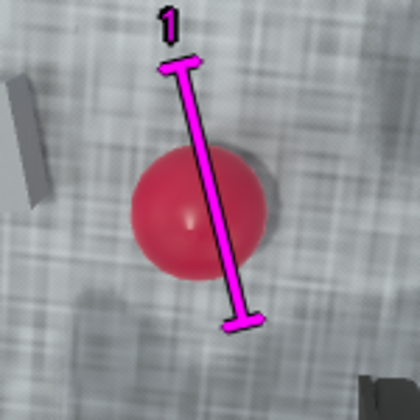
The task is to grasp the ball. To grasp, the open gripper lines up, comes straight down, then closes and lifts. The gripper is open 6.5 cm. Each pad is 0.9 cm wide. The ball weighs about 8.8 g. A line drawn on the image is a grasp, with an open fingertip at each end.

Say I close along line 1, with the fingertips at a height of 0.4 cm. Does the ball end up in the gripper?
Yes
